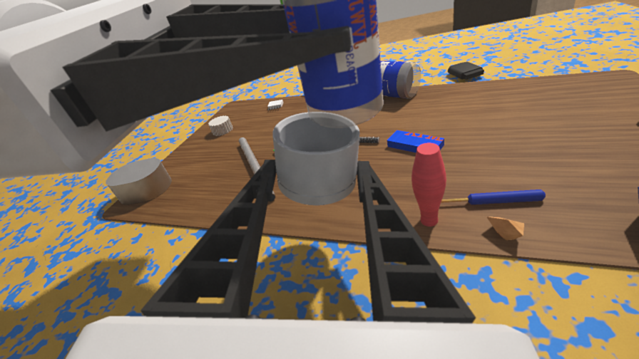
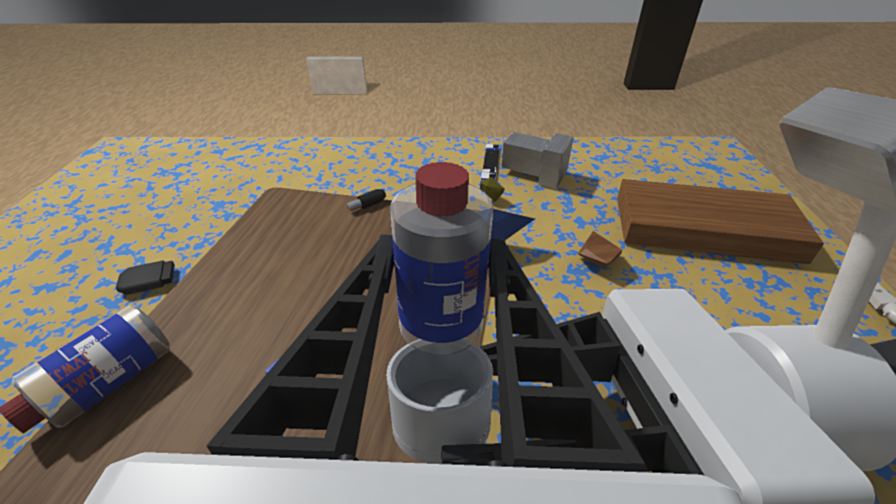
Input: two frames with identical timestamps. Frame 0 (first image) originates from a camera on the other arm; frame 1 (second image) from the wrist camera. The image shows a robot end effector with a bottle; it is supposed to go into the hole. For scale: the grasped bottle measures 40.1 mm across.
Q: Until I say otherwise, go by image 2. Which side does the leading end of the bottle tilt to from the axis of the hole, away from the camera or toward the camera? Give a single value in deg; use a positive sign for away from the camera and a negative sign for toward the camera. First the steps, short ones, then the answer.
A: Leading end at (440, 324)
50 mm back along its center line: (441, 243)
If it were straight, that would be at (437, 232)
The difference has a component of 9.6 px toward the camera
At about 1.07 px/mm, that's 9.6 / 1.07 = 9.0 mm
Its back end leans asin(9.0 / 50) = 10° that way, so its leading end points away from the camera
Answer: 10
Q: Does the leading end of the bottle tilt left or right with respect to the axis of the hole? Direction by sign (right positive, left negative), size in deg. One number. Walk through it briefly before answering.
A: Leading end at (440, 324)
50 mm back along its center line: (441, 243)
If it were straight, that would be at (437, 232)
The difference has a component of 3.2 px right
At about 2.35 px/mm, that's 3.2 / 2.35 = 1.4 mm
Its back end leans asin(1.4 / 50) = 2° that way, so its leading end points left
Answer: -2
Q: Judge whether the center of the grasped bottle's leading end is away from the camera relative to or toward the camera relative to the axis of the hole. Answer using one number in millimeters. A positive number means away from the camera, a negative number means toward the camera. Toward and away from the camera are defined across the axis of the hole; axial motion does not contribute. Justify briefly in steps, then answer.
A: Image 2: leading end at (440, 324), hole at (439, 369)
Image 1: leading end at (345, 110), hole at (316, 130)
Let g be the gap along the axis, d the offset away from image 2's camera, and s the offset to the right in image 2
s ≈ 1.3 mm
In image 2 it looks 20.8 mm out along the axis: 0.73 g + 0.69 d = 20.8
In image 1 it looks 16.1 mm across the axis (right is positive): 1.0 d - 0.07 s = 16.1
Solving: g = 13.2 mm, d = 16.2 mm
Answer: 16.2
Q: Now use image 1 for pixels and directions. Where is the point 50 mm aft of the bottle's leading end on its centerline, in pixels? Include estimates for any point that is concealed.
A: (330, 9)
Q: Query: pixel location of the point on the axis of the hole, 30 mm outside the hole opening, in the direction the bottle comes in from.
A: (315, 78)
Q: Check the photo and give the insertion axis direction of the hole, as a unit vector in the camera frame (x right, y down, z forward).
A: [0.00, 0.80, 0.60]
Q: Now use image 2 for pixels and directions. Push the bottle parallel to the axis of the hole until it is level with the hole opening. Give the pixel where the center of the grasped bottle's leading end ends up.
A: (441, 345)
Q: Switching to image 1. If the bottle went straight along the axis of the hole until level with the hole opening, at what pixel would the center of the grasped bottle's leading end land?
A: (344, 132)
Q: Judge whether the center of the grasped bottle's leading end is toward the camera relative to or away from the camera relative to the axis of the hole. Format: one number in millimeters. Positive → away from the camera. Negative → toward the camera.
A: -1.7
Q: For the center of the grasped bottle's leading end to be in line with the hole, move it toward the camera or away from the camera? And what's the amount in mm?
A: Away, 1.7 mm
